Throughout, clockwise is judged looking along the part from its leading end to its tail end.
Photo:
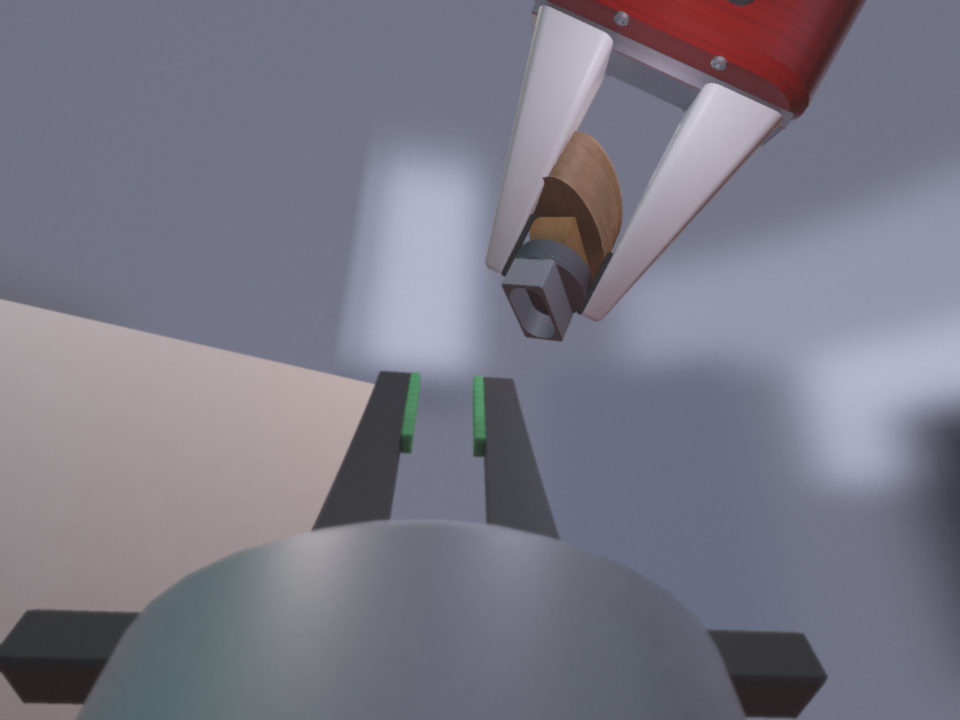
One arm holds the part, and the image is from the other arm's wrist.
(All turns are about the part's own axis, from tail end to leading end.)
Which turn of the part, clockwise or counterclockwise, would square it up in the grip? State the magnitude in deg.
clockwise, 32°
